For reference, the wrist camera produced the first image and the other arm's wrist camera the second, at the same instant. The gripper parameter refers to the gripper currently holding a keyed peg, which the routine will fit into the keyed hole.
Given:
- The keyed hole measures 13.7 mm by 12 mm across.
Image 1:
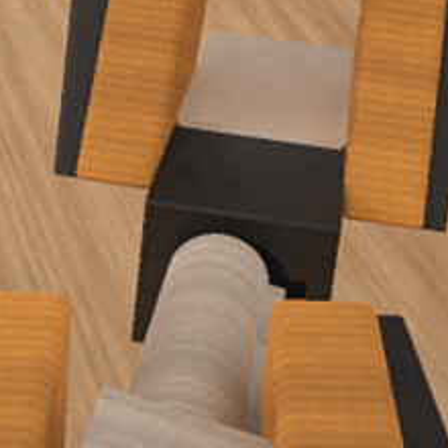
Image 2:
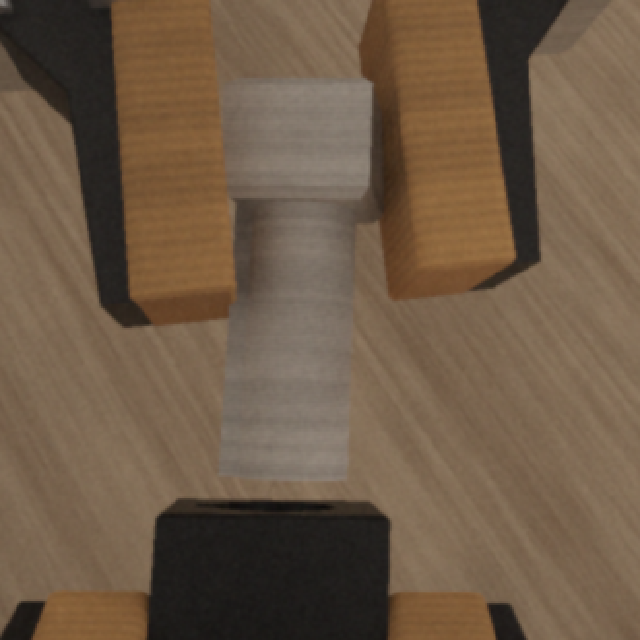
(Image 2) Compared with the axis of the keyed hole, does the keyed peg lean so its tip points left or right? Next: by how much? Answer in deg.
0°

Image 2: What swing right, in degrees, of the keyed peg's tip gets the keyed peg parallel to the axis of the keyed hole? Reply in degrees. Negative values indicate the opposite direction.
0

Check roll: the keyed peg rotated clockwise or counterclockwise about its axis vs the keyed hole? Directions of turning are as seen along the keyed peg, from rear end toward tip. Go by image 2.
Clockwise

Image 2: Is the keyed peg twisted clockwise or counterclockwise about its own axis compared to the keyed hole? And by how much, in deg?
Clockwise, 11°
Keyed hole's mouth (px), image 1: [233, 288]

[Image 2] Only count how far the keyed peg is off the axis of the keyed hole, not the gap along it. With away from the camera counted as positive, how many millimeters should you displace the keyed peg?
3 mm
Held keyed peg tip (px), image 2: [292, 477]
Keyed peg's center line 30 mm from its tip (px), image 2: [306, 174]
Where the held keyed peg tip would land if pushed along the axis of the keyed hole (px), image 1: [221, 263]

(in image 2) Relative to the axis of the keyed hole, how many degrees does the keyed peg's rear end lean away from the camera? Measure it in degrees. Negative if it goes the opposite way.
0
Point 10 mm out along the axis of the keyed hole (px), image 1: [220, 351]
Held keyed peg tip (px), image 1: [217, 279]
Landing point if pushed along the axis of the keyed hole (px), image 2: [291, 509]
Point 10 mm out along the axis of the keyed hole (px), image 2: [279, 402]
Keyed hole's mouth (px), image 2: [274, 506]

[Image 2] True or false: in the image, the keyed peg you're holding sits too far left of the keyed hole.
False

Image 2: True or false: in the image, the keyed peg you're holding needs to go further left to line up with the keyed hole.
True
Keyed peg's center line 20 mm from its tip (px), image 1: [182, 422]

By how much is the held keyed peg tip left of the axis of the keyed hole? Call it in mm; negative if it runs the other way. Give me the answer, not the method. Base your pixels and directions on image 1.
2

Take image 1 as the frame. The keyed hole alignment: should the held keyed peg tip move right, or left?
Right
